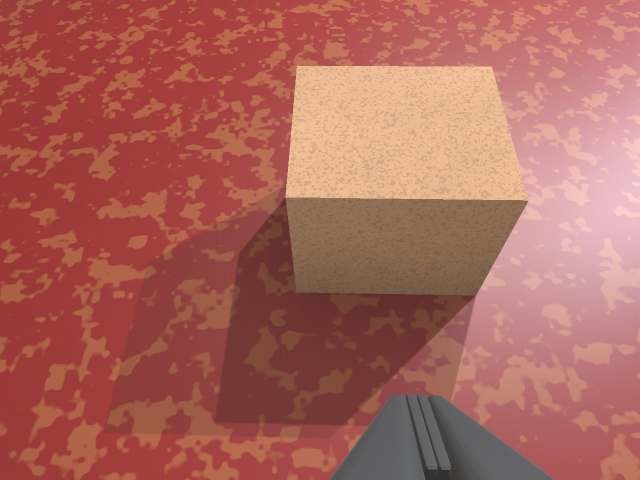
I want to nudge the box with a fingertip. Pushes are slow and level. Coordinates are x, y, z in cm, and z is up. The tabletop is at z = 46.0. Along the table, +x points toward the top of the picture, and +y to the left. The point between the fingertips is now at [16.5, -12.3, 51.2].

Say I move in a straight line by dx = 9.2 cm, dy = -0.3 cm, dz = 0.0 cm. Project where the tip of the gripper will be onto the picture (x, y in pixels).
[393, 156]

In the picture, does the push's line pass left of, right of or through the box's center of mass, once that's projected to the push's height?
Through it

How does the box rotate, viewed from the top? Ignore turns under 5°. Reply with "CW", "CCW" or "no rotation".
no rotation
